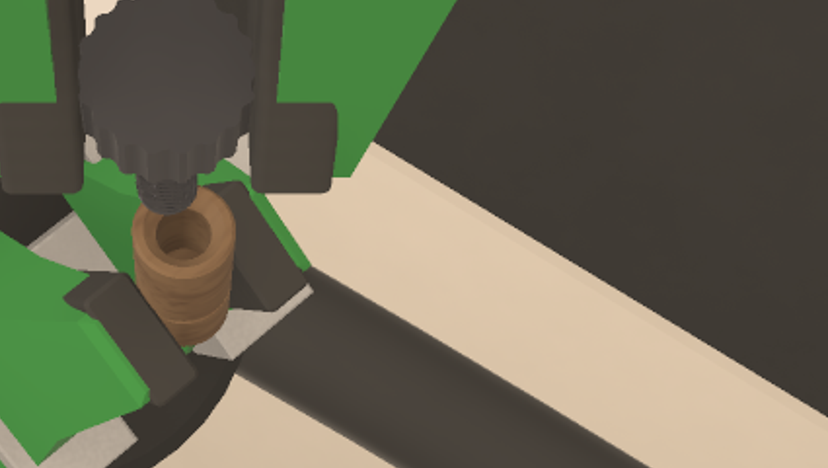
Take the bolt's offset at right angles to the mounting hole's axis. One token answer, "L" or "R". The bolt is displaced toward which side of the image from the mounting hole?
L
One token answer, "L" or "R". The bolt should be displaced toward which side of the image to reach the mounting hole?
R
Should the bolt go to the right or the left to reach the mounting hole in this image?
The right
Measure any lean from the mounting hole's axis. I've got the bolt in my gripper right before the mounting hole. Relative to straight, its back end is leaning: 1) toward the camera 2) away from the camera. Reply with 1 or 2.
1
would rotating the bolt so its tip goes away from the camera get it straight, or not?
no
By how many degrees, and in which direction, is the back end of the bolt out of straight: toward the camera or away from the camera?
3°, toward the camera
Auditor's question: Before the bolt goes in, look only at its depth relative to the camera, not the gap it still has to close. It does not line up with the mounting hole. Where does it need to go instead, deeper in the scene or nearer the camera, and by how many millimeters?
Deeper in the scene, 4.1 mm
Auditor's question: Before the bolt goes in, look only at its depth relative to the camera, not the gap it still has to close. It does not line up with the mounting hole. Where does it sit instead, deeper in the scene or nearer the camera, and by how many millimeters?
Nearer the camera, 4.1 mm
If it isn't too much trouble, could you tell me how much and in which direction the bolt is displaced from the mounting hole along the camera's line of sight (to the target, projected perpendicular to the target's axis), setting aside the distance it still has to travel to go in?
4.1 mm toward the camera
